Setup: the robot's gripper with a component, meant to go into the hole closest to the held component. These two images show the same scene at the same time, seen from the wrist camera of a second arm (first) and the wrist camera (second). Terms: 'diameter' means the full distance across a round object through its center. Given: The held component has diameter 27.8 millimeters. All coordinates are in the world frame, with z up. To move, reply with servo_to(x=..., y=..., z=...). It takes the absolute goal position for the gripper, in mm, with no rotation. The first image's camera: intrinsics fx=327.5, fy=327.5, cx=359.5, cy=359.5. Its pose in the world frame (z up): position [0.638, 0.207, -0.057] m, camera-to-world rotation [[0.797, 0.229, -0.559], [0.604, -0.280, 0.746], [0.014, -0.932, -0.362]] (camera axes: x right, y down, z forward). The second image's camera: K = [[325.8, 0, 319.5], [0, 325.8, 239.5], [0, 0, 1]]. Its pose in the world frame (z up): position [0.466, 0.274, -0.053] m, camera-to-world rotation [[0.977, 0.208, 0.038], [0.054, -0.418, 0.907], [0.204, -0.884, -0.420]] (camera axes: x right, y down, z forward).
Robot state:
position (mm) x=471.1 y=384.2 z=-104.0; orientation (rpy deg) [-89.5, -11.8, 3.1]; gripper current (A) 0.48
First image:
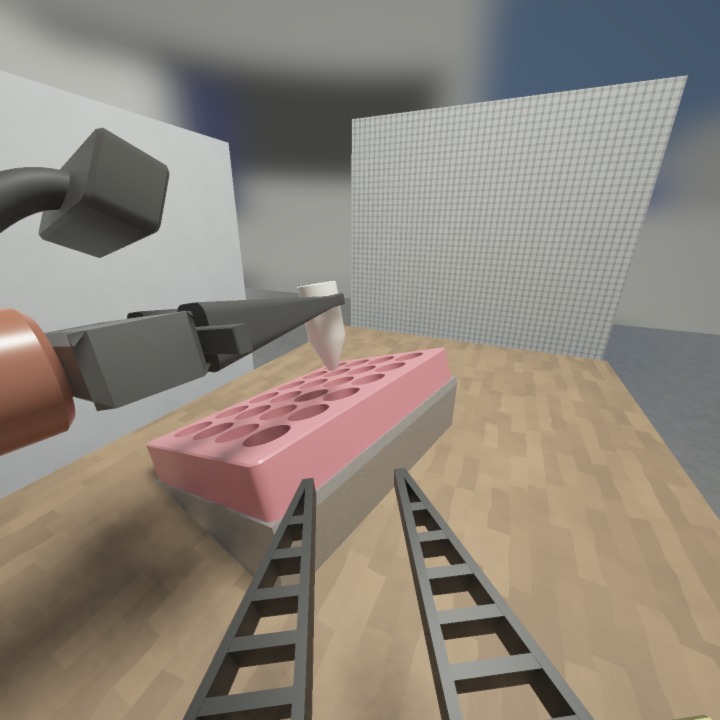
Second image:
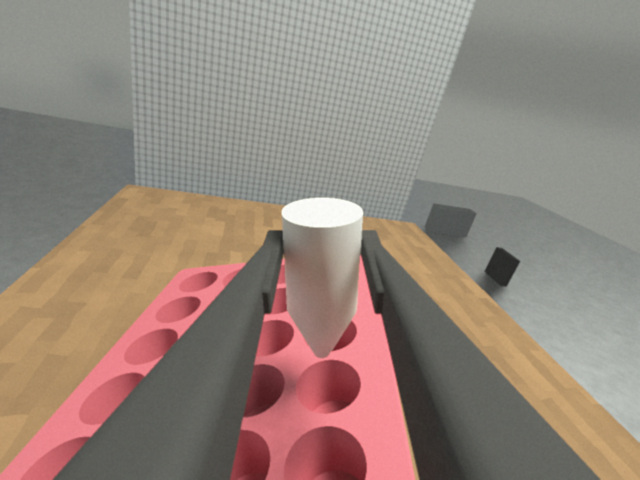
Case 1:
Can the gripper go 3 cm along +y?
servo_to(x=471.1, y=414.2, z=-104.0)
